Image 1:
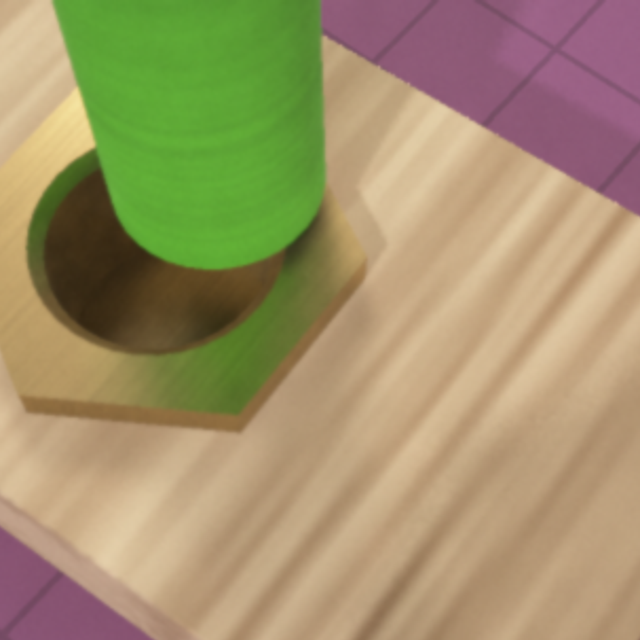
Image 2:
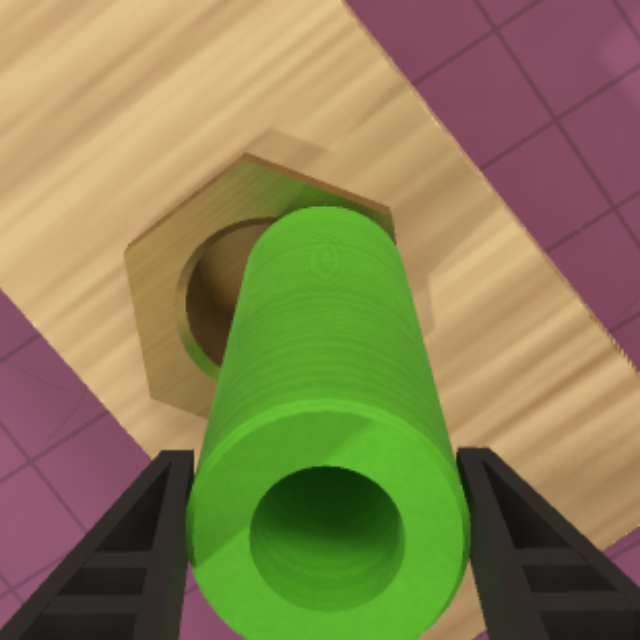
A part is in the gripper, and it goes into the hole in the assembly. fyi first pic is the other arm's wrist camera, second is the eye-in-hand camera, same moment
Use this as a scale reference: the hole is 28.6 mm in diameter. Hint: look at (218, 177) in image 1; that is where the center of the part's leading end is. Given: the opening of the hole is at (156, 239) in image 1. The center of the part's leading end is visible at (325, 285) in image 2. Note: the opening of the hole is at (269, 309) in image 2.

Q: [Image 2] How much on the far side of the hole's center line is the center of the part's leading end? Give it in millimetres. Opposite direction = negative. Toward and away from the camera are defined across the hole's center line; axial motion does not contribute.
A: -5.3
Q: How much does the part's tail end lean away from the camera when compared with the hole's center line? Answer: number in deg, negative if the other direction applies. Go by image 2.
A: -2
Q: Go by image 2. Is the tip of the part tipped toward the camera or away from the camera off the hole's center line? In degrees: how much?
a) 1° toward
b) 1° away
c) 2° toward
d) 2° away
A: d
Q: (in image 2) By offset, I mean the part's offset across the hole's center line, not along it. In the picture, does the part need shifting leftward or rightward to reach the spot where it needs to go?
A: It needs shifting leftward.
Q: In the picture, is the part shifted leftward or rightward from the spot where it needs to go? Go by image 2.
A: It's shifted rightward.
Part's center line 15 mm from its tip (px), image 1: (204, 90)
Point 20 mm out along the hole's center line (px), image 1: (132, 134)
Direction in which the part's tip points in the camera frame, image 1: [0.04, 0.38, 0.92]
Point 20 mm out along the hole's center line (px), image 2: (264, 362)
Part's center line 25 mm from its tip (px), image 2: (325, 344)
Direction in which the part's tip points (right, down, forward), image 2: [0.05, -0.13, 0.99]
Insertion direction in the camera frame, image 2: [0.03, -0.17, 0.99]
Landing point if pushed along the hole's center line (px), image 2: (324, 280)
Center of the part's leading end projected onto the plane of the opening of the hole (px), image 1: (219, 187)
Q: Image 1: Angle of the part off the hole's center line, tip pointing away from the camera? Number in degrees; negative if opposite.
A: -2
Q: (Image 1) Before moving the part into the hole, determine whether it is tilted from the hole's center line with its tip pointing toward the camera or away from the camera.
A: Toward
